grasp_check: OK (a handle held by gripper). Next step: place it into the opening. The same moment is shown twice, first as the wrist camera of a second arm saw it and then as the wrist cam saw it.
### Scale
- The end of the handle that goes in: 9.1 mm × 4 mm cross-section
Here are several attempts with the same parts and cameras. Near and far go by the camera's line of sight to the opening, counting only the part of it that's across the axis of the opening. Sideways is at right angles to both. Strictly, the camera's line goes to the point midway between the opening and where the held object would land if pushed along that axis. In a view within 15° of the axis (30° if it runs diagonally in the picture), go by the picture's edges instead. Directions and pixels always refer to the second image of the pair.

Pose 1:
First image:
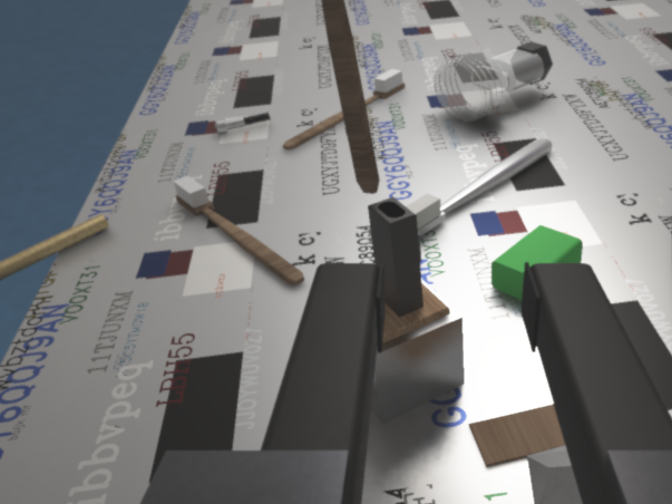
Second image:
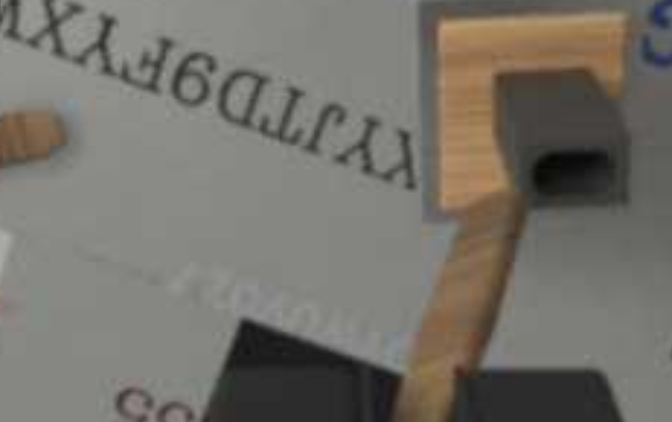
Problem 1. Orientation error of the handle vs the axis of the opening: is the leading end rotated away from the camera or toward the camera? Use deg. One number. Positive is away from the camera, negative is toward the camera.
5

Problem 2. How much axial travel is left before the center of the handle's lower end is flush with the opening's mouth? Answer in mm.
2.7 mm

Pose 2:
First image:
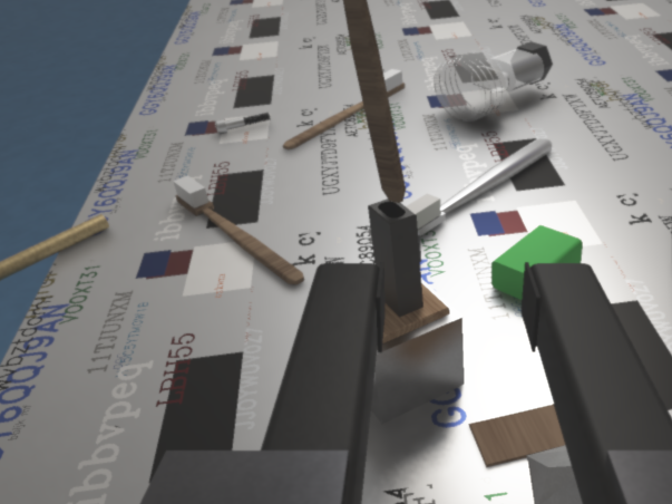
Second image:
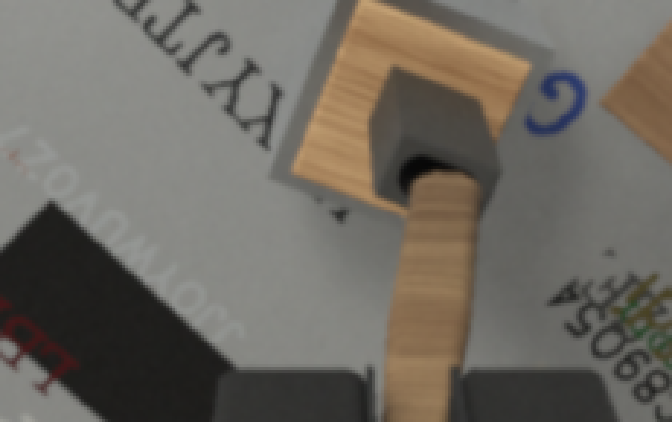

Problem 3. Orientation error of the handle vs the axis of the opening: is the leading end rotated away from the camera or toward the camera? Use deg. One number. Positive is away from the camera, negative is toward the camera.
0

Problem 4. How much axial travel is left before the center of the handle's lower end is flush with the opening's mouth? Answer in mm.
3.1 mm

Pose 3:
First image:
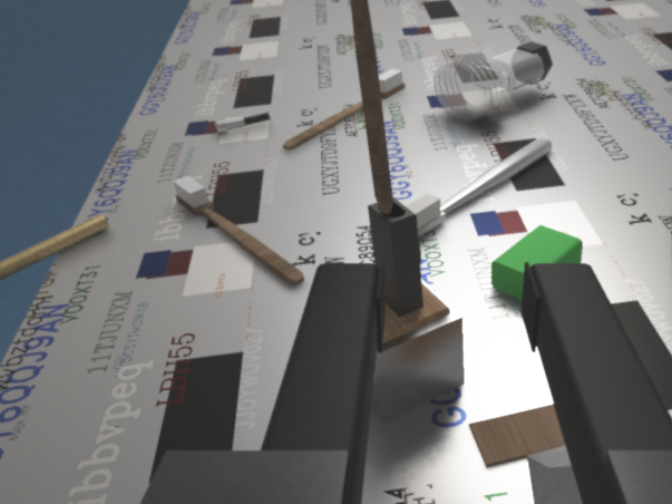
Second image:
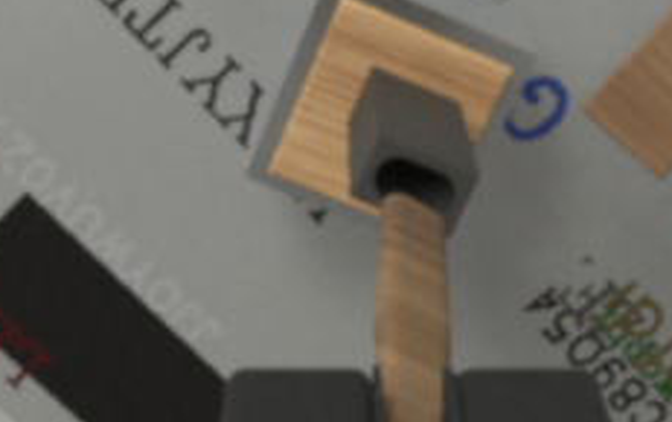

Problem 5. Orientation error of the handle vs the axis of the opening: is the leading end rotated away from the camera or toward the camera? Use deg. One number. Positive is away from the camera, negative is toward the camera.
2

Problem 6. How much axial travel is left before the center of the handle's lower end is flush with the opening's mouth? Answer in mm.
1.0 mm

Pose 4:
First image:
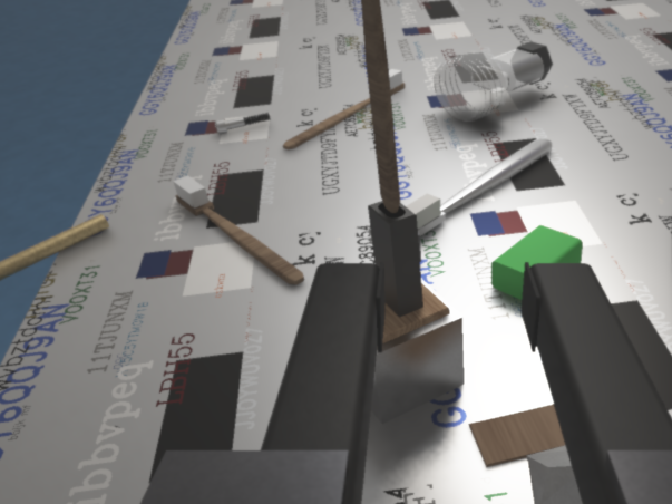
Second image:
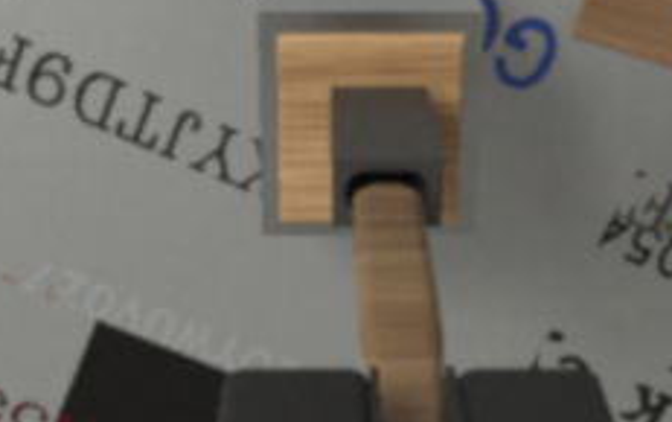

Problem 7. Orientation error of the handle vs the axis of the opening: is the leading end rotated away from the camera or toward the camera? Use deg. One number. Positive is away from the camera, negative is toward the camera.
0

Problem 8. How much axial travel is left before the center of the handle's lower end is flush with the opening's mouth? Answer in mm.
0.1 mm

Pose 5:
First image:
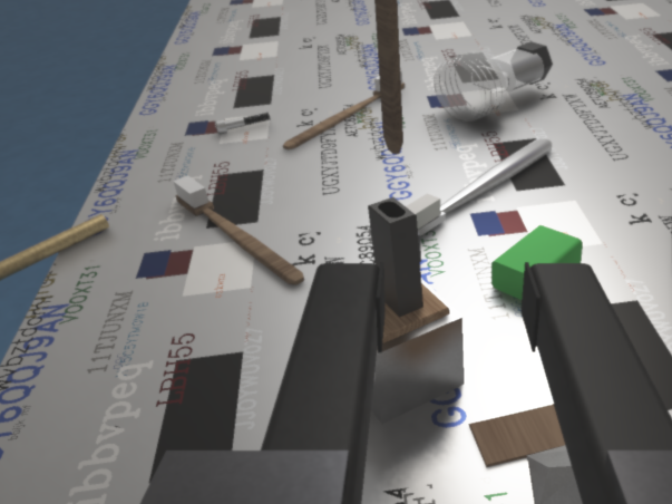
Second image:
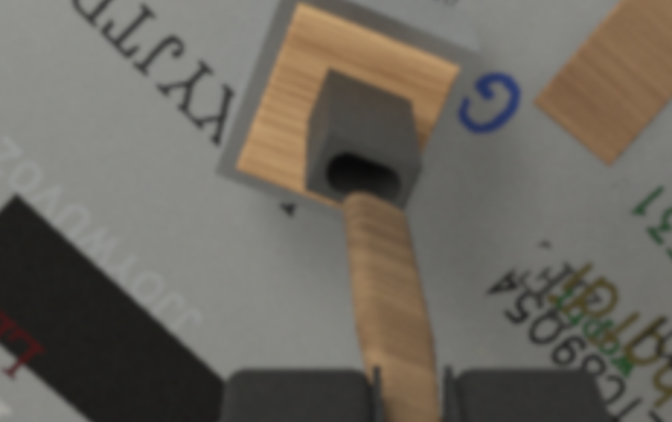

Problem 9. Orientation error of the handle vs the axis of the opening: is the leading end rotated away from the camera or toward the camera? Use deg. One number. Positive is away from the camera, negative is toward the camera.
2

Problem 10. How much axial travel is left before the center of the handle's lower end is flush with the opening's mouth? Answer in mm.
19.7 mm
